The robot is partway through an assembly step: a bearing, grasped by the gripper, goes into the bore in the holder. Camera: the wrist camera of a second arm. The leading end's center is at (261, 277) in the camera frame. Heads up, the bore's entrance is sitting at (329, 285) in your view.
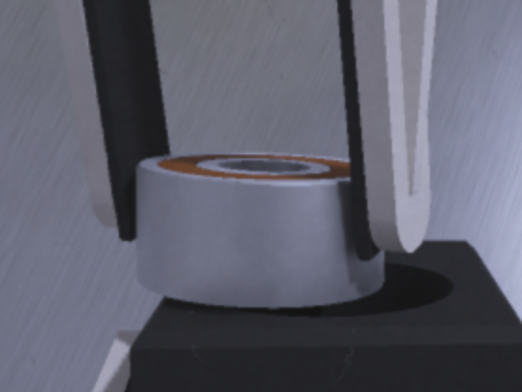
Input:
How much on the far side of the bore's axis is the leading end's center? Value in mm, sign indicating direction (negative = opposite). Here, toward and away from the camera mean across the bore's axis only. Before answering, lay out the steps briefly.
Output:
Leading end at (261, 277), bore at (329, 285)
Gap along the axis ≈ 0.9 mm
Pushed straight in, it lands at (261, 284)
Its miss has a component of 2.6 px away from the camera
Scale that way ≈ 1.6 px/mm
Offset = 2.6 / 1.6 = 1.6 mm
=> +1.6

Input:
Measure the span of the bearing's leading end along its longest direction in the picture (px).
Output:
245 px

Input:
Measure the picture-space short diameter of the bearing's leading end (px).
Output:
54 px

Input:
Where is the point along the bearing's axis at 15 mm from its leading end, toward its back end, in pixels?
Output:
(264, 172)

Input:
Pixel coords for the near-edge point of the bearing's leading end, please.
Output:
(258, 307)

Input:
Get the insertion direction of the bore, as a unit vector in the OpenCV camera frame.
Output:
[0.00, 0.98, 0.19]

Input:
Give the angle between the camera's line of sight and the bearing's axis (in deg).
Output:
77°
